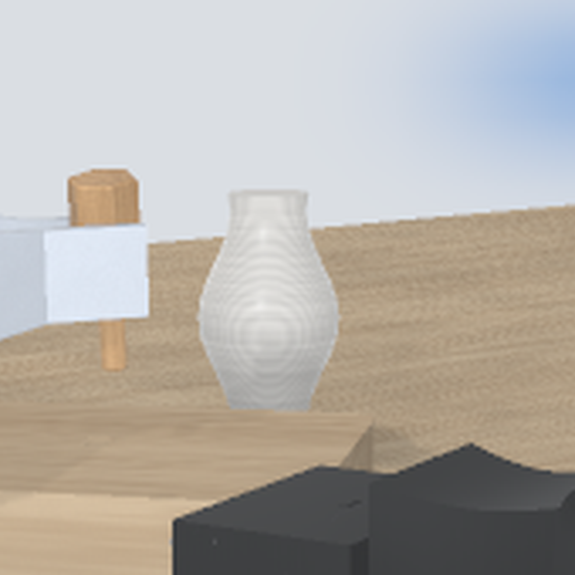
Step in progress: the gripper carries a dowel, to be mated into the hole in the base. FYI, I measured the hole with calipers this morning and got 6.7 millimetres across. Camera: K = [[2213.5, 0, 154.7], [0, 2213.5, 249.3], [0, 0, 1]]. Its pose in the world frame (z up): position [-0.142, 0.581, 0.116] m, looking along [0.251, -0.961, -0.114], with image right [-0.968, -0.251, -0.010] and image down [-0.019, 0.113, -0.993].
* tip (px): [114, 367]
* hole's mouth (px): [98, 441]
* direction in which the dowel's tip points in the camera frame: [0.06, 0.95, 0.31]
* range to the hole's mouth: 49.3 cm
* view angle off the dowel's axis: 69°
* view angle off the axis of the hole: 78°
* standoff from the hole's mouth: 22 mm
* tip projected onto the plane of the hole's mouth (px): [116, 474]
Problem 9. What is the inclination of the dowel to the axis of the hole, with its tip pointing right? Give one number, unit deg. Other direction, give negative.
3
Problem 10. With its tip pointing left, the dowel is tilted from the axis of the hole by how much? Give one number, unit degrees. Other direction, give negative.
-3
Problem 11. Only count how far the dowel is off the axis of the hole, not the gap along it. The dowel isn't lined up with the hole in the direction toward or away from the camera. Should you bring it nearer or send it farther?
Farther
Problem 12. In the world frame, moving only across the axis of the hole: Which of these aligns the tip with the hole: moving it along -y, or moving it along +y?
-y
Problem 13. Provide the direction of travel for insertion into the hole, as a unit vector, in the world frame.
[0.00, 0.00, -1.00]
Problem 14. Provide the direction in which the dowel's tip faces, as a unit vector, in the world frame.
[0.00, -0.21, -0.98]
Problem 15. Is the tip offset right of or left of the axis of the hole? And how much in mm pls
right, 4 mm
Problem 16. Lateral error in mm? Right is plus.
4 mm
